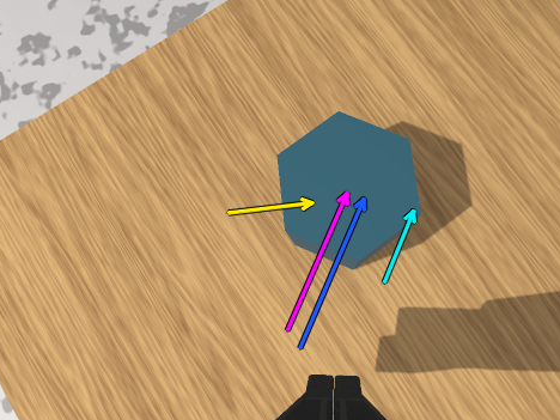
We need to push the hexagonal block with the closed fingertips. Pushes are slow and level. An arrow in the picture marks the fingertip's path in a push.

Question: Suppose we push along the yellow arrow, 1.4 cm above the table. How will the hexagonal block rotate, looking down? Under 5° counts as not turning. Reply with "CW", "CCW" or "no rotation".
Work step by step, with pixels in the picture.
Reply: The push goes from [229, 212] to [312, 202].
In the picture, it goes mostly right.
The center of mass is at [346, 197].
The push's line passes through the center of mass.
Pushing right, through the center of mass, slides it with almost no turn.
Answer: no rotation
